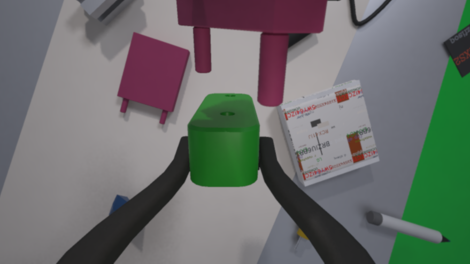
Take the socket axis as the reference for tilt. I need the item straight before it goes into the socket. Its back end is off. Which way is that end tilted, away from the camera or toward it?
Toward the camera.
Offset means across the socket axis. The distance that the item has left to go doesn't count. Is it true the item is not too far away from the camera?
Yes
